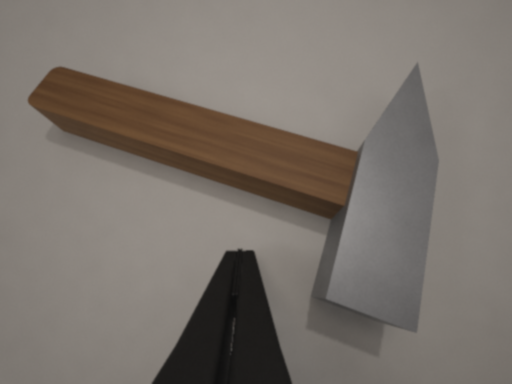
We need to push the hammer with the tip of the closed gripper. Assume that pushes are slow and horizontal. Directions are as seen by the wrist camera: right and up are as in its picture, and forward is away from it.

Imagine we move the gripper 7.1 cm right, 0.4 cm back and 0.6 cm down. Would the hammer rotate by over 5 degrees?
Yes.
